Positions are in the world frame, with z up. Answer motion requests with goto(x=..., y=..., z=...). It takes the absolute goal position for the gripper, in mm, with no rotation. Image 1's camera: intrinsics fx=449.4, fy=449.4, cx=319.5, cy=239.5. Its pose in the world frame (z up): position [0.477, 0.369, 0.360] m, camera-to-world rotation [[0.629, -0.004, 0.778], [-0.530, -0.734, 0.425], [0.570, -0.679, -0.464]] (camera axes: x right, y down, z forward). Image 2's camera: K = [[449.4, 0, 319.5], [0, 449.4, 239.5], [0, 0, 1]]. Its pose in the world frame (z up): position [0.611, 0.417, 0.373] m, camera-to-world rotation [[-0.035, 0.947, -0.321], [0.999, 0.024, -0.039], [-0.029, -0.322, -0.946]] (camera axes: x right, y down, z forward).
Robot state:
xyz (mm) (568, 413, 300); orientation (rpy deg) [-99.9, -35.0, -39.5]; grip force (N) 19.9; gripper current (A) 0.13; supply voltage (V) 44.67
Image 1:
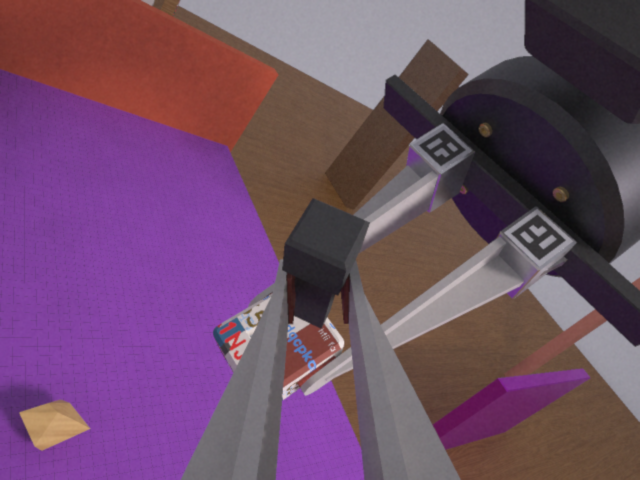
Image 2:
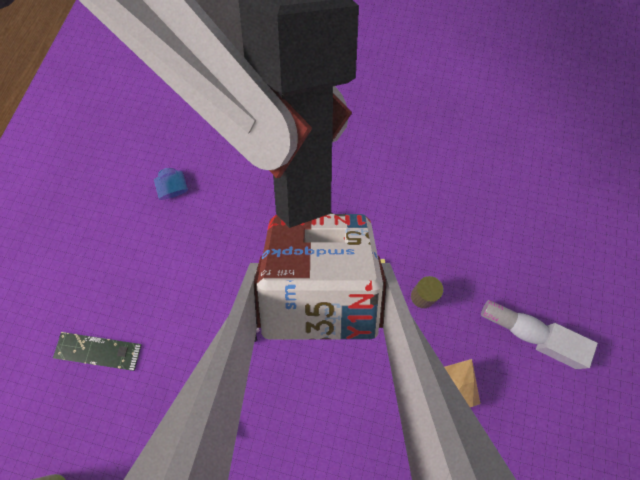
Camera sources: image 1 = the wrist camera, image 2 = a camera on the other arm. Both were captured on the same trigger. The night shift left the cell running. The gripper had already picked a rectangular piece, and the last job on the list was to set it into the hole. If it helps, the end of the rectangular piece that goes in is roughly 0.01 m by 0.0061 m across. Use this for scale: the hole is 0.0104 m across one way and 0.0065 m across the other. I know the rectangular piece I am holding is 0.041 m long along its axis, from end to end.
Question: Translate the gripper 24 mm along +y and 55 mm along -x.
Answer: goto(x=513, y=437, z=300)
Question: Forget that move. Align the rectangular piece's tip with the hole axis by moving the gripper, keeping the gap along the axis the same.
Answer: goto(x=558, y=417, z=292)
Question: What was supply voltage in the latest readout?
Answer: 44.67 V
